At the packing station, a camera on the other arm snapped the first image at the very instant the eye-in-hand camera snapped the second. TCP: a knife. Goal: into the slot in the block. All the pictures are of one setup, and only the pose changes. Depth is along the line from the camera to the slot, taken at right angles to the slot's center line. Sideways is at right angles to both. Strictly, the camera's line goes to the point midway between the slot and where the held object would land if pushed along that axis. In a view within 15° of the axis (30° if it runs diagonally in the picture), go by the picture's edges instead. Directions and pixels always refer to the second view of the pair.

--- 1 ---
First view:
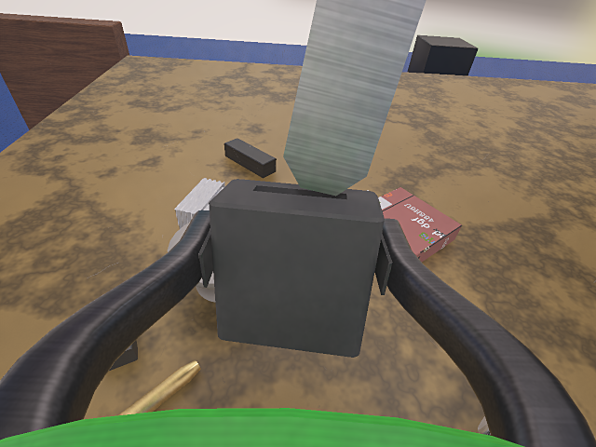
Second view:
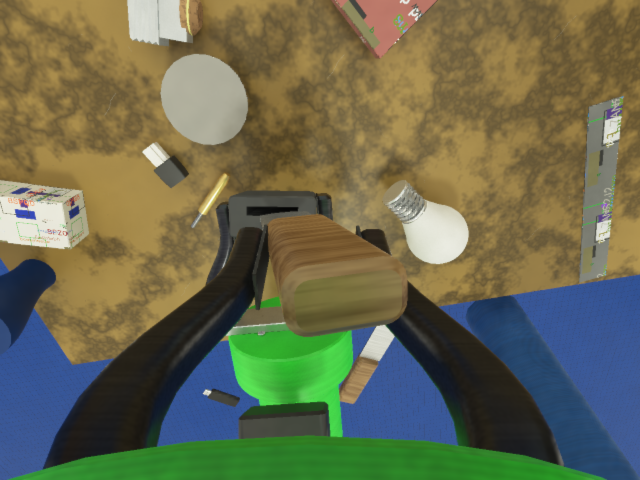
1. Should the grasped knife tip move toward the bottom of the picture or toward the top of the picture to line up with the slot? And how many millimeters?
up, 1 mm
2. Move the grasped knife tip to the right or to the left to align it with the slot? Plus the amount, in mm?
left, 5 mm
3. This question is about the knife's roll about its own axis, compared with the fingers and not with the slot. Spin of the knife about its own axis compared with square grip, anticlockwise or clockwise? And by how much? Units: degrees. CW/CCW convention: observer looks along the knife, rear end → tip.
anticlockwise, 5°
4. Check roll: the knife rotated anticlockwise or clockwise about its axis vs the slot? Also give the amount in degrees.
anticlockwise, 5°

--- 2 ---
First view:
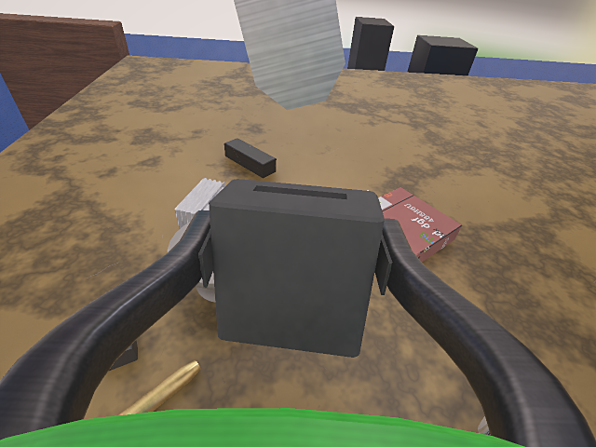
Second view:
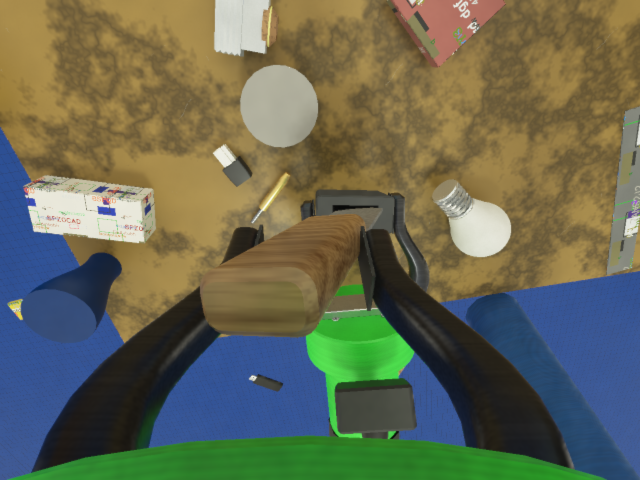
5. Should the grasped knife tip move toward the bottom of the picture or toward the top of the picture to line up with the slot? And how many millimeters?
down, 3 mm
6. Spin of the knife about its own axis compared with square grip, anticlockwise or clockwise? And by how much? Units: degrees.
anticlockwise, 7°
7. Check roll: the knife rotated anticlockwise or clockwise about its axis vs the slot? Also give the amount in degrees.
anticlockwise, 7°

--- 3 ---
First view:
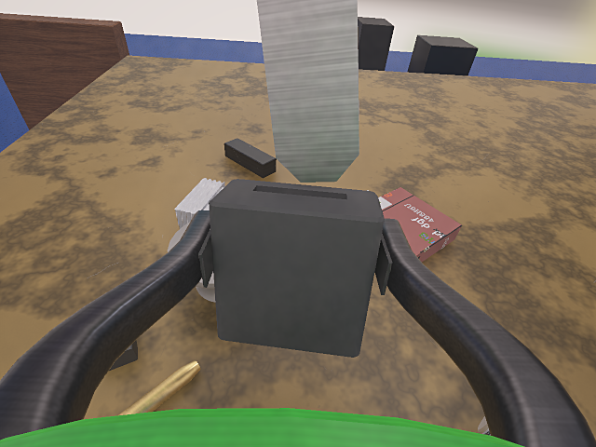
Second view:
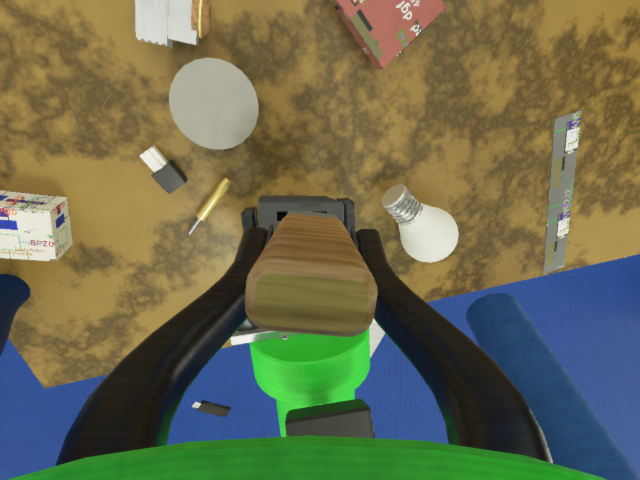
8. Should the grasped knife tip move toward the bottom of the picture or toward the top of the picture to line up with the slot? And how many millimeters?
down, 2 mm
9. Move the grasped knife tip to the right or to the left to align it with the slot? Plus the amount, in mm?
left, 5 mm
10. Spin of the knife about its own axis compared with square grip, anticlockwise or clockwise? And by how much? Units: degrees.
clockwise, 5°
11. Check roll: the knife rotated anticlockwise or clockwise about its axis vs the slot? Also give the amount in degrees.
clockwise, 5°

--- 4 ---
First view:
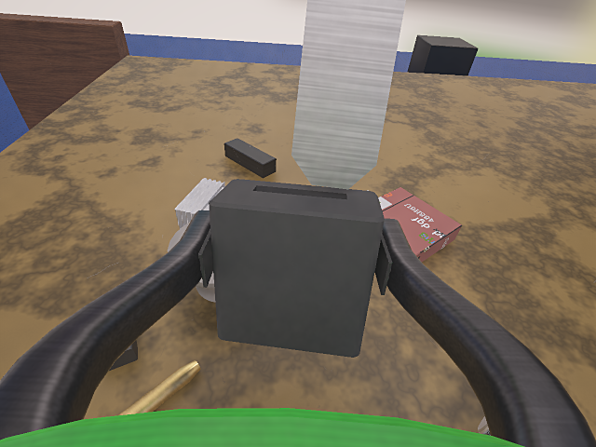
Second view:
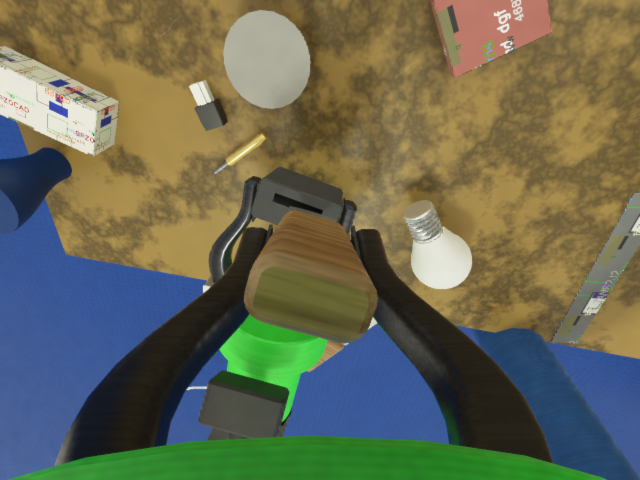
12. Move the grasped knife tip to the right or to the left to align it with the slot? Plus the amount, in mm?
left, 9 mm
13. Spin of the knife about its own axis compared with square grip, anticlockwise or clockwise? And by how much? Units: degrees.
clockwise, 16°
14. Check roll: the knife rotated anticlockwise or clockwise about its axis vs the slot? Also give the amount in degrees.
anticlockwise, 3°

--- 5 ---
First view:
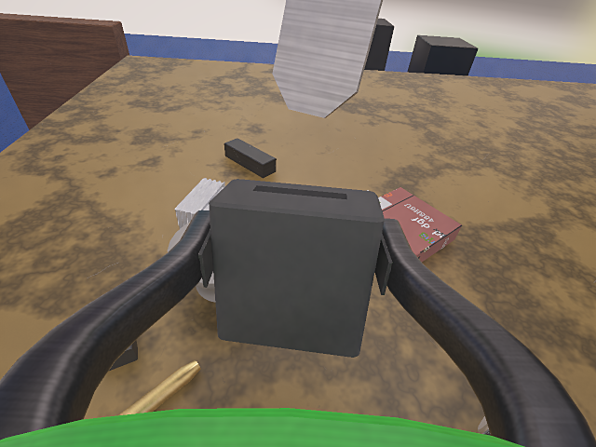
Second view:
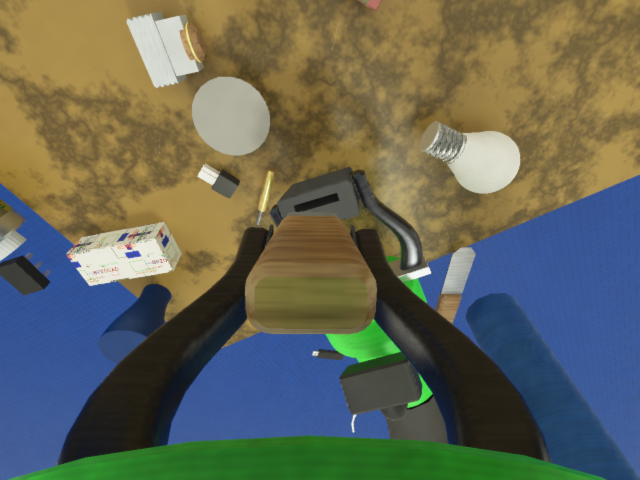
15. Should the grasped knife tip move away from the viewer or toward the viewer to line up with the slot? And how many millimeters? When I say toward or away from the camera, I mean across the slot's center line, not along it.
away, 1 mm
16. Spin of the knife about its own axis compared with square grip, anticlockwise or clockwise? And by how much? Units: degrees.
0°
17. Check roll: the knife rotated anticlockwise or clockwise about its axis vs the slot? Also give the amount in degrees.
clockwise, 19°

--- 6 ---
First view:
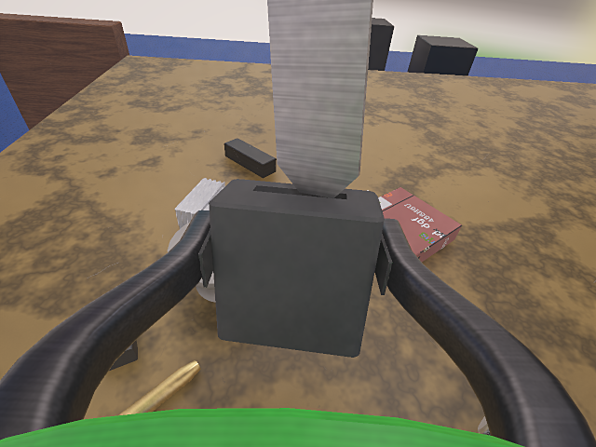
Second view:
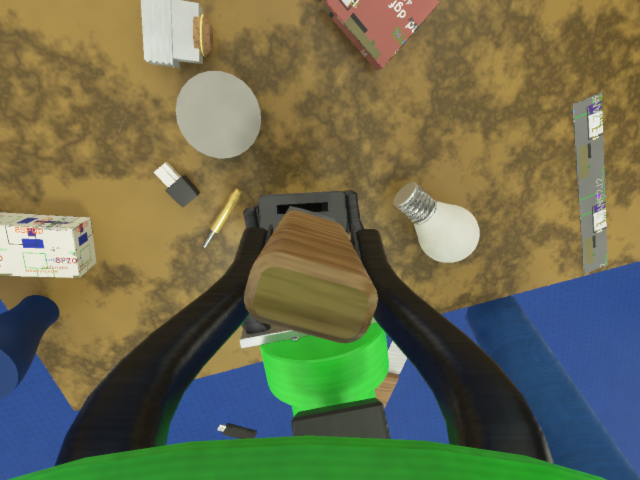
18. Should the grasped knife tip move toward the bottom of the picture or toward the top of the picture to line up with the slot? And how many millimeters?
up, 2 mm
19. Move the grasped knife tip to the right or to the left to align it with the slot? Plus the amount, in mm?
left, 5 mm
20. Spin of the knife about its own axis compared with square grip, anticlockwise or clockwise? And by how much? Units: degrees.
clockwise, 16°
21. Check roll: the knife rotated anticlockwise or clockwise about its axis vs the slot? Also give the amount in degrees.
clockwise, 20°
